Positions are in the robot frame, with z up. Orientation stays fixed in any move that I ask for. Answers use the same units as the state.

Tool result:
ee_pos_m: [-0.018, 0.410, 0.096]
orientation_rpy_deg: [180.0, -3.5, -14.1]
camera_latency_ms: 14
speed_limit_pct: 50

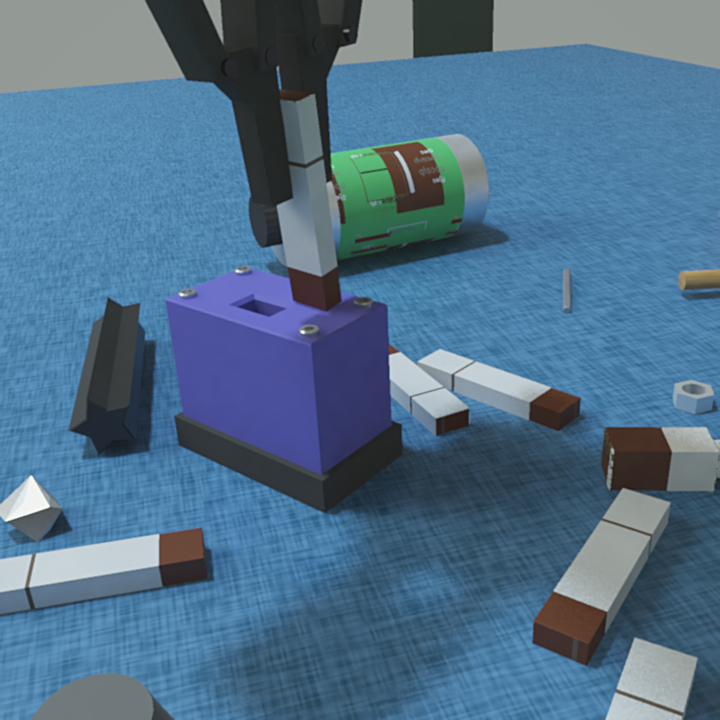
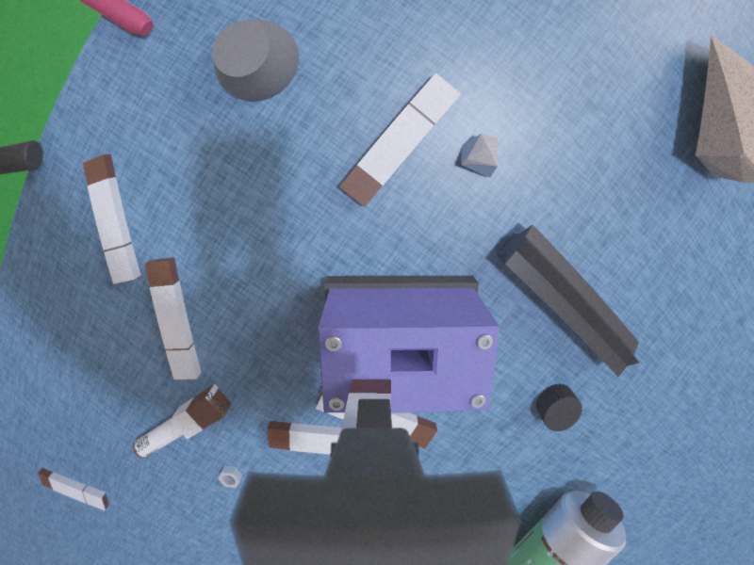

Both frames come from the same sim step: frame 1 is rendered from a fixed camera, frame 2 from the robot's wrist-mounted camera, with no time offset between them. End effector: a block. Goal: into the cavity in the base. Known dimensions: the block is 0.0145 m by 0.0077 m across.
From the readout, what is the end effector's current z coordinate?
0.096
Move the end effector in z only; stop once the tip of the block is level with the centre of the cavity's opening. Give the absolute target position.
[-0.018, 0.410, 0.095]
